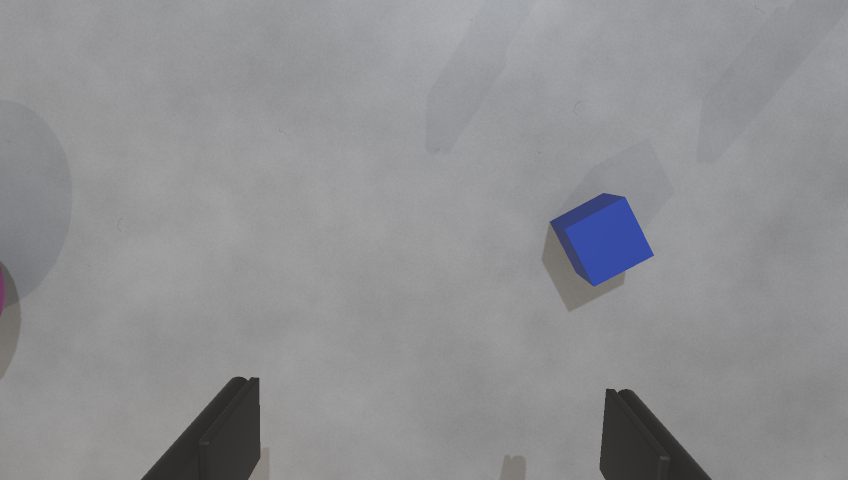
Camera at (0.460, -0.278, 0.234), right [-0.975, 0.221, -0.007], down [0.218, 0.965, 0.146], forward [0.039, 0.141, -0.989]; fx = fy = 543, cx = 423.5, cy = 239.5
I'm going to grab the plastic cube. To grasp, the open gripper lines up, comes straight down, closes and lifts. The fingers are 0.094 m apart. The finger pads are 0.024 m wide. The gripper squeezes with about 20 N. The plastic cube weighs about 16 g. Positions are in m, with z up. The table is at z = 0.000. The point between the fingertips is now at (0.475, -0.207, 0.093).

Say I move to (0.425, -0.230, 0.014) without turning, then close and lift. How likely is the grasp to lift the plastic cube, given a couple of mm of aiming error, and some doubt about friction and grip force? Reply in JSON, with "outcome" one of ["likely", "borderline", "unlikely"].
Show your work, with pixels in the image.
Open fingertips: (420, 252) and (649, 259)
Their height above the table: 0.014 m
Way in: clear.
The fingers overlap it by 0.012 m from their tips.
Width at the pads: 0.028 m
Once gripped, the pads press on it about 5° from head-on.
Weight: about 16 g
Center of mass: (599, 237), 0.007 m horizontally from the middle of where it's gripped
The pads can hold that.
Answer: {"outcome": "likely"}
